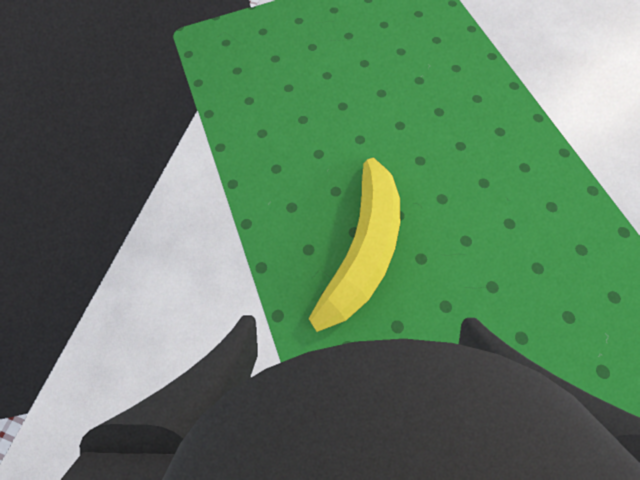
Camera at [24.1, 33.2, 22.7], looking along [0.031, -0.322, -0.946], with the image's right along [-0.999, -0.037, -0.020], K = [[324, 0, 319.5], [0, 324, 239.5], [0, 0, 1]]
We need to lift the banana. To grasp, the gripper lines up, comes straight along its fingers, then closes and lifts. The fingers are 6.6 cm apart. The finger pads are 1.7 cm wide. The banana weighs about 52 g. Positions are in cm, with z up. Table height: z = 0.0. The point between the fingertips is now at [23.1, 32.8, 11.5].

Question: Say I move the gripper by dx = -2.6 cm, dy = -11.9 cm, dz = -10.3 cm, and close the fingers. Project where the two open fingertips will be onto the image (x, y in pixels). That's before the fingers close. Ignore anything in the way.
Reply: [335, 178] and [424, 178]

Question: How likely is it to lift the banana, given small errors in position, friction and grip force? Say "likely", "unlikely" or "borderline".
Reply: borderline

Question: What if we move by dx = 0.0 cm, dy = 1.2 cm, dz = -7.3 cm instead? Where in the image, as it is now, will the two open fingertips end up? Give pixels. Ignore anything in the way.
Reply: [283, 365] and [407, 367]

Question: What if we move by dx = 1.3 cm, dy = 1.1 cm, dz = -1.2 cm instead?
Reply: [223, 369] and [410, 372]

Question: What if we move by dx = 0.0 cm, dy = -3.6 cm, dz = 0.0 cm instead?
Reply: [267, 233] and [448, 234]

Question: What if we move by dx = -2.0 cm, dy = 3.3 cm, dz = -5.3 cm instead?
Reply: [318, 418] and [466, 421]
